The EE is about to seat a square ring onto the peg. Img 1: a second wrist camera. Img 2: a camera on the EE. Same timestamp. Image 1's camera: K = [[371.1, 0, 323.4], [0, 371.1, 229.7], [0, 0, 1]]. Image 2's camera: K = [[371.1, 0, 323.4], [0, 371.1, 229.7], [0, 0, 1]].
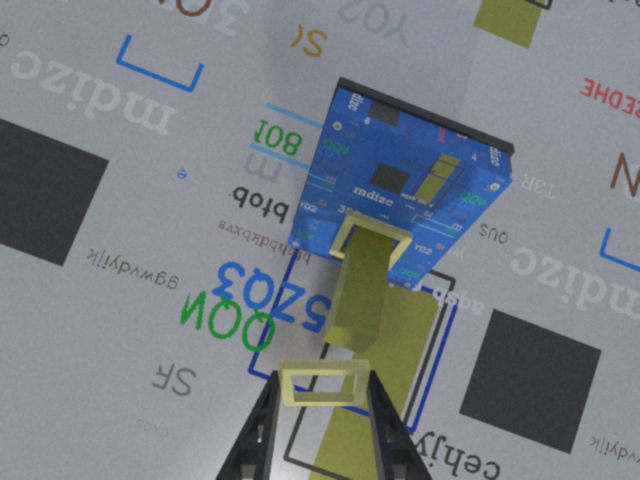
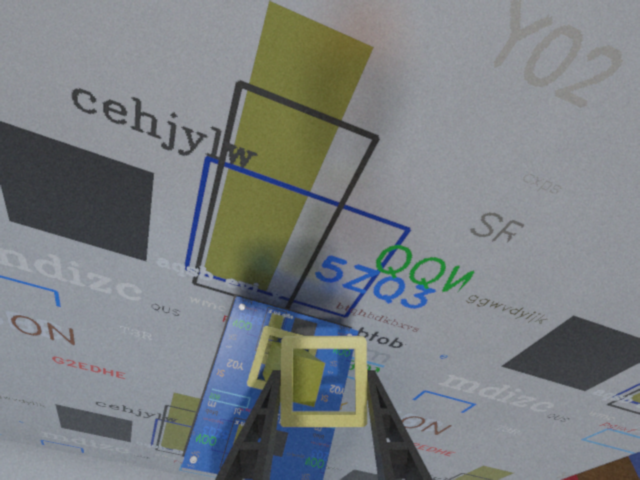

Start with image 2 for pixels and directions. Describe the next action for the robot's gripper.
Tilt the square ring's rear end 14° to the right and 4° toward the top of the picture, pivoting on its leading end. Roll it 16° clockwise, as seen from its rear end. Shift the square ring 7 mm to the left and 4 mm toward the bottom of the picture. Then guide it straight on.
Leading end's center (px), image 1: x=323, y=379
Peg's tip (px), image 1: x=348, y=339
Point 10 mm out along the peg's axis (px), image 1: x=344, y=360
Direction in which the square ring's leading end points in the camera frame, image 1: [0.00, -0.69, 0.72]
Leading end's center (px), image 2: x=323, y=378
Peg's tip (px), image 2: x=299, y=379
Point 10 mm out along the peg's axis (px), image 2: x=303, y=384
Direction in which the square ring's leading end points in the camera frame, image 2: [0.00, 0.12, 0.99]
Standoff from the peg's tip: 19 mm
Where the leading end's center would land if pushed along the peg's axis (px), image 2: x=314, y=371
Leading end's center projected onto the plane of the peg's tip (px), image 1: x=333, y=339
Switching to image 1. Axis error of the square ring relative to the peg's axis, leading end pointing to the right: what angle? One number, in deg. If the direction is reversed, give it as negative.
-13
